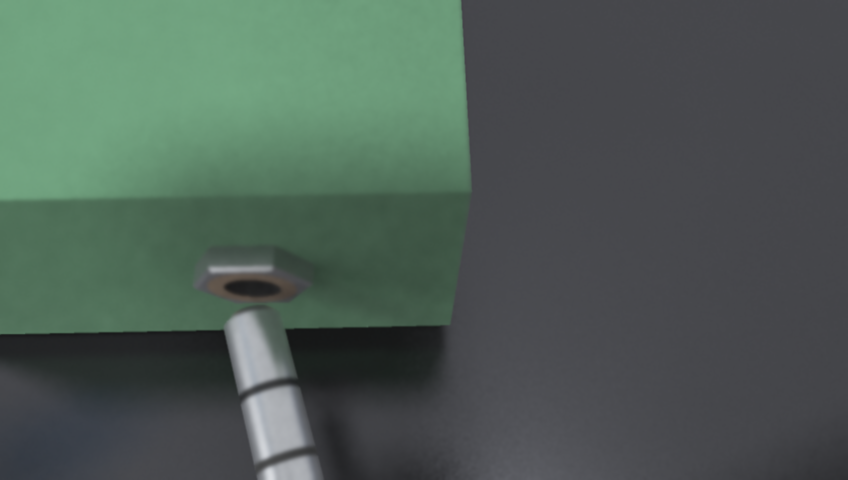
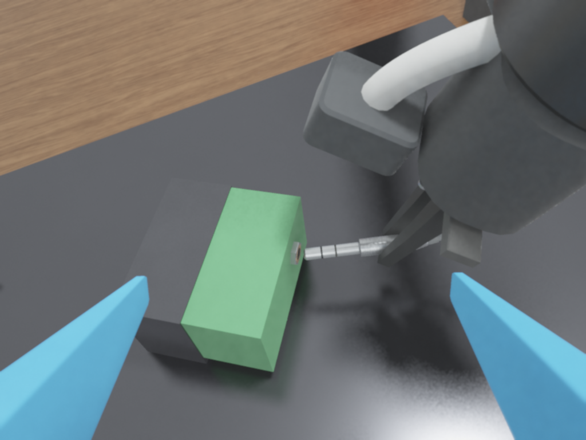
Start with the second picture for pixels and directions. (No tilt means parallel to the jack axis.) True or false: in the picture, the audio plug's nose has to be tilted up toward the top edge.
True

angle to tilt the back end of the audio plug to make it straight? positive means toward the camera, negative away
+7°

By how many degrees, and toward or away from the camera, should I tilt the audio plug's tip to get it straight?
7 degrees, away from the camera.

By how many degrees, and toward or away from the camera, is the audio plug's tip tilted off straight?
7 degrees, toward the camera.
